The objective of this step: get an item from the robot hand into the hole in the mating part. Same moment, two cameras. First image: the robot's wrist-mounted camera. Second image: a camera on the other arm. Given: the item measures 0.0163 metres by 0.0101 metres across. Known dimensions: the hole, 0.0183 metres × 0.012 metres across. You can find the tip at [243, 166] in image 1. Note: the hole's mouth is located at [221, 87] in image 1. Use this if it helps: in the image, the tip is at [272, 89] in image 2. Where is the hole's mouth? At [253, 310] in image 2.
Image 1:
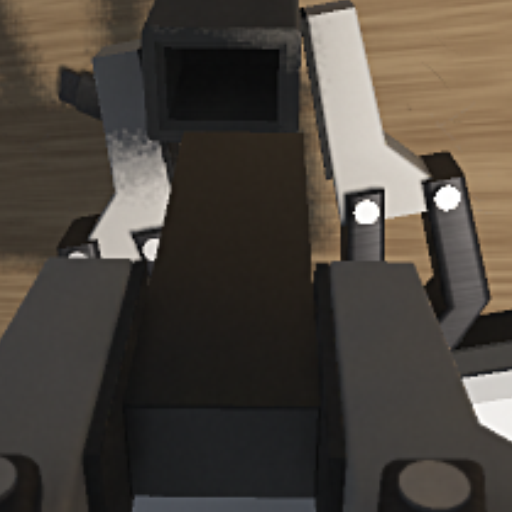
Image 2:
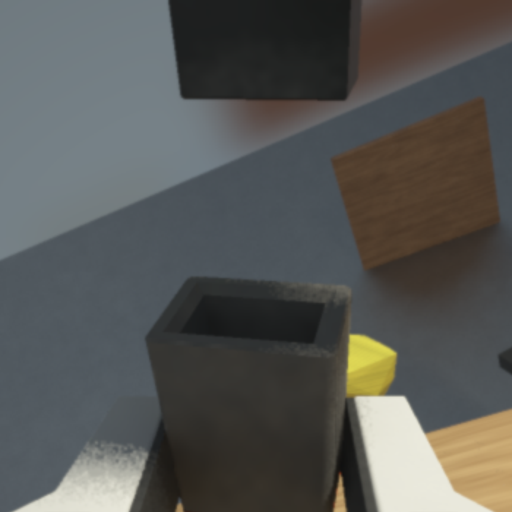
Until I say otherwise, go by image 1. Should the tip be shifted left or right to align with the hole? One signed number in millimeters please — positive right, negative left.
-4.5

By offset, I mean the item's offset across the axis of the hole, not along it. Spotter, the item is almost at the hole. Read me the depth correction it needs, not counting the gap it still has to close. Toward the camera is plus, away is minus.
+1.7 mm

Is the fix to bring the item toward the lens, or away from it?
Toward the lens, 1.7 mm.

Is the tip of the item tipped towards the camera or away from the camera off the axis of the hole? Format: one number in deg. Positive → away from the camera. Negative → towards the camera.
0

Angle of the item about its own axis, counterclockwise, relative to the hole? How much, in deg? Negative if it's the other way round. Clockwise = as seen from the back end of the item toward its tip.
0

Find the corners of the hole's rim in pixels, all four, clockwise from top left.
[163, 49], [279, 51], [277, 124], [166, 122]

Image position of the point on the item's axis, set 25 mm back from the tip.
[237, 251]

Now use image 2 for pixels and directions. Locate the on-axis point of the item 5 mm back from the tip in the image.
[270, 29]

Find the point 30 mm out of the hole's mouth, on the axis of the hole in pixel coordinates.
[234, 43]

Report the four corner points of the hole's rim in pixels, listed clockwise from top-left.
[203, 286], [325, 294], [312, 338], [175, 327]

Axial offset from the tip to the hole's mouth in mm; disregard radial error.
26.3 mm

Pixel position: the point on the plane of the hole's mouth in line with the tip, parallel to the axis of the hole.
[281, 320]

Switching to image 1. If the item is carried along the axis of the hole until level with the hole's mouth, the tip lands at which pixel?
[248, 101]
